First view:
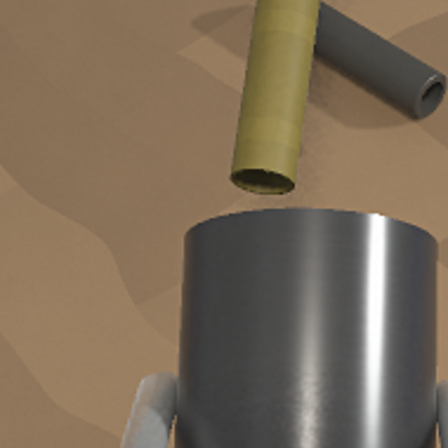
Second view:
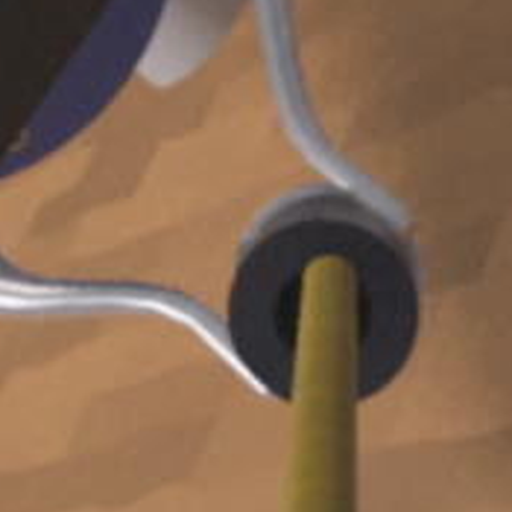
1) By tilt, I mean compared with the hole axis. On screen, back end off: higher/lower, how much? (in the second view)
Lower, 7°
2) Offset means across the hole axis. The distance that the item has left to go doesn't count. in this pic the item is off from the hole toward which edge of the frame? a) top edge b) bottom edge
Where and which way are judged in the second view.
a
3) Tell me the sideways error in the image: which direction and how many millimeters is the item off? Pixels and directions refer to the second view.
Right, 1.0 mm
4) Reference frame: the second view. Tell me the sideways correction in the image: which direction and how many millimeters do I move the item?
Left, 1.0 mm
